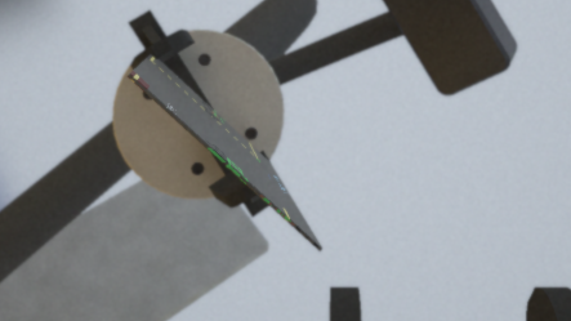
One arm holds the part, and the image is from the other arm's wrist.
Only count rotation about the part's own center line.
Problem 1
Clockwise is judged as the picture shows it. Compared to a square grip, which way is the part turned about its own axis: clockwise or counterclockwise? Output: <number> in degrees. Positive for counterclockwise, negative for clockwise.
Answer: 14
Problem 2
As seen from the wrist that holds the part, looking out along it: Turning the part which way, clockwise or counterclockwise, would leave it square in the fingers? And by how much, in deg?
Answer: Counterclockwise, 14 degrees
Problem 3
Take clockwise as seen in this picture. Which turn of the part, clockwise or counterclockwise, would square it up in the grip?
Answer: Clockwise
